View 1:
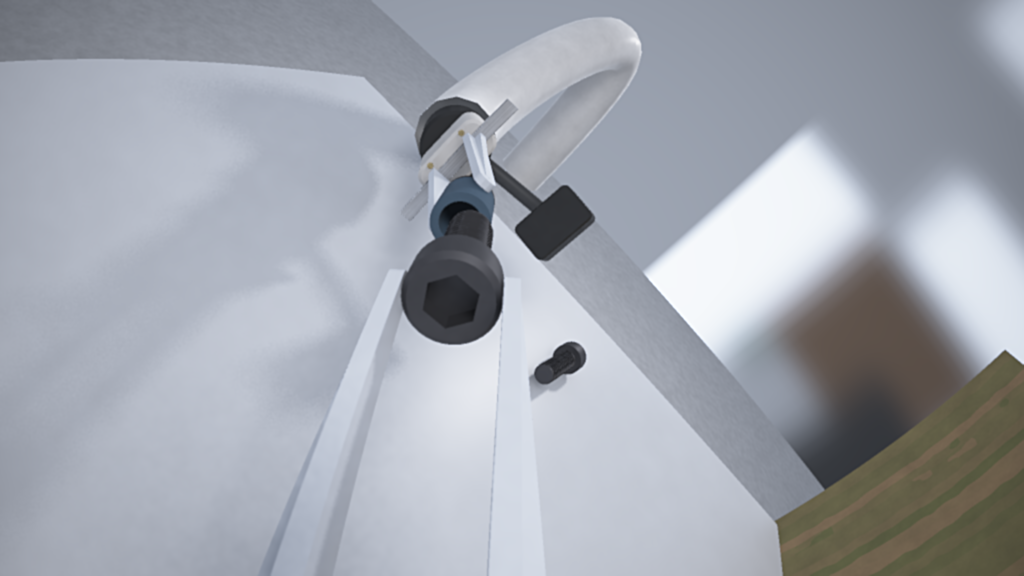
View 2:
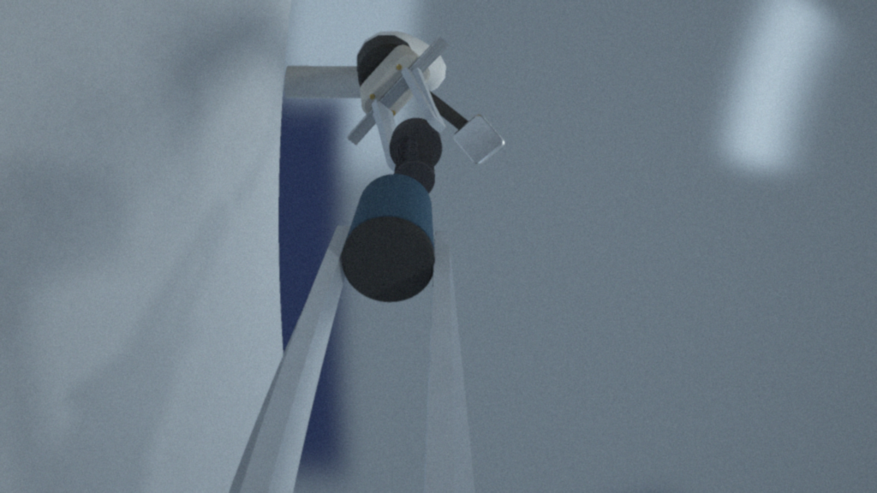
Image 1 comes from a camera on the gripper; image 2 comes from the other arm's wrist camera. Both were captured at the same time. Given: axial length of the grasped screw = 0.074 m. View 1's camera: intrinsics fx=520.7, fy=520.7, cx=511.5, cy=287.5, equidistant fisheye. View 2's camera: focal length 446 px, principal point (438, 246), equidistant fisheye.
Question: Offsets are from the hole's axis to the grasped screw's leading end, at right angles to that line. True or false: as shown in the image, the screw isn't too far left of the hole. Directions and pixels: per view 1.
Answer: True
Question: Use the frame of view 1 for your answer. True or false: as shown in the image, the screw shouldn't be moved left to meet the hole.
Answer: False
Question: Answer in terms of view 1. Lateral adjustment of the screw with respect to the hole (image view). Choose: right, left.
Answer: Left
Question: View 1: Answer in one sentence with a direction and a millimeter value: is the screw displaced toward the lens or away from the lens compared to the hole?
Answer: It is displaced 5 mm toward the lens.
